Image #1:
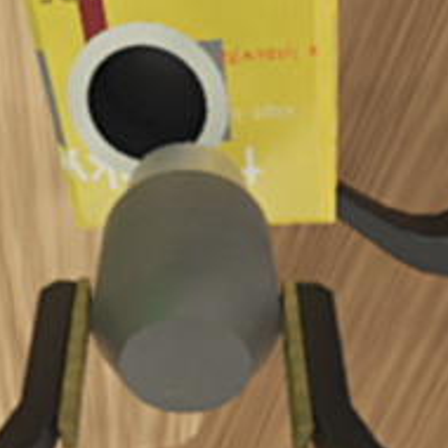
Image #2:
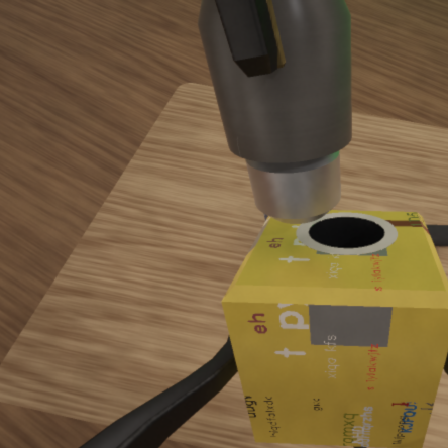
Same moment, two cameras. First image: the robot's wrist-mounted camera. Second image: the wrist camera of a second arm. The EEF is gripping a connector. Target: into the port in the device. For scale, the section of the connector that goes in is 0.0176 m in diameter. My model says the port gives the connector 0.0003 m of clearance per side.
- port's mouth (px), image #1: (146, 106)
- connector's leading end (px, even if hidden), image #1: (186, 190)
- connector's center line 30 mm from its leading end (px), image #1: (185, 322)
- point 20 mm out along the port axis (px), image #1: (116, 171)
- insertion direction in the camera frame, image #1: [0.16, -0.63, 0.76]
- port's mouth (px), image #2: (346, 231)
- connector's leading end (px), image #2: (299, 208)
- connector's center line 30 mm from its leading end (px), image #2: (276, 24)
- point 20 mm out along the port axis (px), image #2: (348, 138)
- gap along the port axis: 7.5 mm
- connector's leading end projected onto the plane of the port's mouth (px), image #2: (301, 241)
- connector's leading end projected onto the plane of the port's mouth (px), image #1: (194, 165)
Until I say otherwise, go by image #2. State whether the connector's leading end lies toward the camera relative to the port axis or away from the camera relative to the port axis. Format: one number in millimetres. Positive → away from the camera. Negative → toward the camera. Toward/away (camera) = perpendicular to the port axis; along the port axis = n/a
-5.0
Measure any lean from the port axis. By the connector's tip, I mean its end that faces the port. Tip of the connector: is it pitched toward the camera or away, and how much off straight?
Away, 8°
